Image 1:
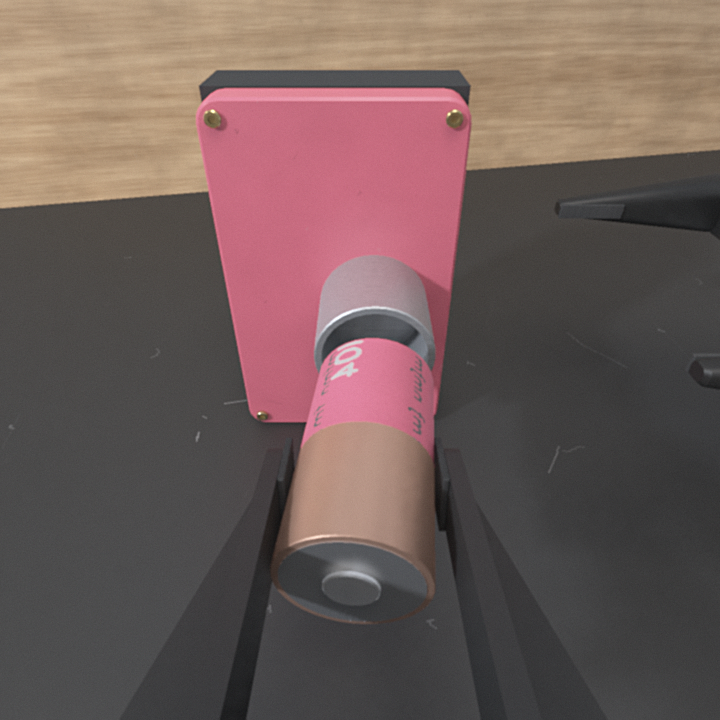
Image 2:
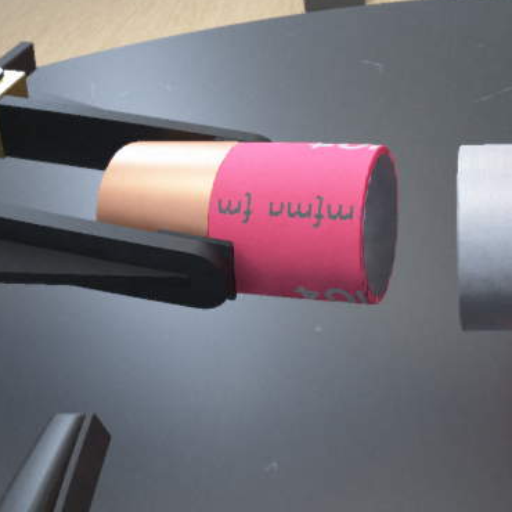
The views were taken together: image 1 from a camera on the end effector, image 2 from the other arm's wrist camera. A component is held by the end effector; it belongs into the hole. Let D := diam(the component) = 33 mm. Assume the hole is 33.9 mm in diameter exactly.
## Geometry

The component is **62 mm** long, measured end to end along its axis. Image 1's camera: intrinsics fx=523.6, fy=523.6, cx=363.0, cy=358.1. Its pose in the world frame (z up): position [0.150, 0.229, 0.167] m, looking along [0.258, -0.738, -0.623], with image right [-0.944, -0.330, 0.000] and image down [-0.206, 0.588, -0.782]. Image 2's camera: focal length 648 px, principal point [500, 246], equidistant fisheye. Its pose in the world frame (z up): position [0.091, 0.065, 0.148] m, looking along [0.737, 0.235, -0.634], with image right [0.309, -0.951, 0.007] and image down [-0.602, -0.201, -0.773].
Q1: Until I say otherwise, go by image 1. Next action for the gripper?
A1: Tilt the component's rear end 5.6° right, pivoting on its leading end. Move the component 3.6 mm away from the camera. Then slide it straight in.
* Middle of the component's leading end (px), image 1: [375, 383]
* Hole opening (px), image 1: [374, 358]
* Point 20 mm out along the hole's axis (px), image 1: [375, 401]
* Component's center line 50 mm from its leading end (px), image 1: [357, 536]
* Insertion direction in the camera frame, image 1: [0.00, -0.62, 0.78]
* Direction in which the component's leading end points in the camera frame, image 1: [0.10, -0.61, 0.78]
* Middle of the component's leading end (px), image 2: [382, 225]
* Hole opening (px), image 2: [461, 238]
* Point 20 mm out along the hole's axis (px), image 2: [366, 239]
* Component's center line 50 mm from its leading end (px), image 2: [174, 214]
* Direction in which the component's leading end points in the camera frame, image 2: [1.00, 0.06, -0.05]
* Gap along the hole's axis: 16.2 mm
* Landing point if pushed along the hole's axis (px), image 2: [460, 224]
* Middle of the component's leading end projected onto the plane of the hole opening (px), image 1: [374, 349]

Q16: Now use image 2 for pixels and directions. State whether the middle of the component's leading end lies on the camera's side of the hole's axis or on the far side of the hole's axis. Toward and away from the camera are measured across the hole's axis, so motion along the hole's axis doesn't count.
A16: Camera's side

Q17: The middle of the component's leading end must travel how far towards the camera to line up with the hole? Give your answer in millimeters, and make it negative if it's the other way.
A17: -2.2
